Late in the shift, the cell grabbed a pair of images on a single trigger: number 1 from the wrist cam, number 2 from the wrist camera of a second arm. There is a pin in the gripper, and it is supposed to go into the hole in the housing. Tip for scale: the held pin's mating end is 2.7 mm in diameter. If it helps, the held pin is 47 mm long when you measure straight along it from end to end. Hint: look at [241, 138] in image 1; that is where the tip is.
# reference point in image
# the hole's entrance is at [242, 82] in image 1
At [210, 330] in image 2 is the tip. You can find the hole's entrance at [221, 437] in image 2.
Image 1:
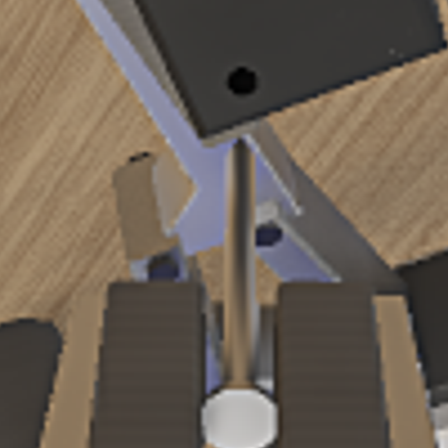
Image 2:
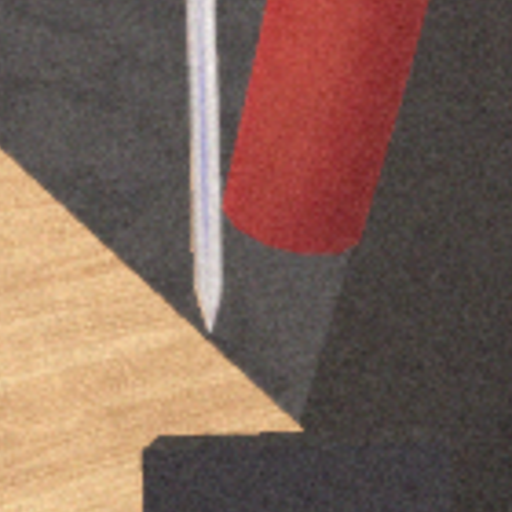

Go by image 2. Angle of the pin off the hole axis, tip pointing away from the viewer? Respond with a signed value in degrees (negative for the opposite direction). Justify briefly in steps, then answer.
Tip at [210, 330]
20 mm back along its center line: [203, 115]
If it were straight, that would be at [204, 115]
The difference has a component of 0.0 px away from the viewer
At about 3.18 px/mm, that's 0.0 / 3.18 = 0.0 mm
Its back end leans asin(0.0 / 20) = 0° that way
Final answer: 0
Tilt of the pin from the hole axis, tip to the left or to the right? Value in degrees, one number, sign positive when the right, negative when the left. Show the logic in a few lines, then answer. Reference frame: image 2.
Tip at [210, 330]
20 mm back along its center line: [203, 115]
If it were straight, that would be at [204, 115]
The difference has a component of 0.3 px to the left
At about 10.81 px/mm, that's 0.3 / 10.81 = 0.0 mm
Its back end leans asin(0.0 / 20) = 0° that way
Final answer: 0
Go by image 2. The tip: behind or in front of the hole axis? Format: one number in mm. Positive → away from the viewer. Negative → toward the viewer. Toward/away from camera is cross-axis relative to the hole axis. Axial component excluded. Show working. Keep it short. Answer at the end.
Image 2: tip at [210, 330], hole at [221, 437]
Image 1: tip at [241, 138], hole at [242, 82]
Let g be the gap along the axis, d the offset away from image 2's camera, and s the offset to the right in image 2
s ≈ -0.7 mm
In image 2 it looks 9.8 mm out along the axis: 1.0 g - 0.08 d = 9.8
In image 1 it looks 5.5 mm out along the axis: 0.43 g - 0.81 d - 0.39 s = 5.5
Solving: g = 9.7 mm, d = -1.3 mm
Final answer: -1.3
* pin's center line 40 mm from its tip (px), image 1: [239, 371]
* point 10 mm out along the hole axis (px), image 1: [242, 126]
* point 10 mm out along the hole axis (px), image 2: [218, 329]
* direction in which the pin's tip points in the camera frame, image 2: [0.03, 1.00, -0.04]
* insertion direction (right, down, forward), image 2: [0.03, 1.00, -0.04]
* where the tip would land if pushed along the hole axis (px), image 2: [213, 436]
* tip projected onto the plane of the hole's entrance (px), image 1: [241, 94]
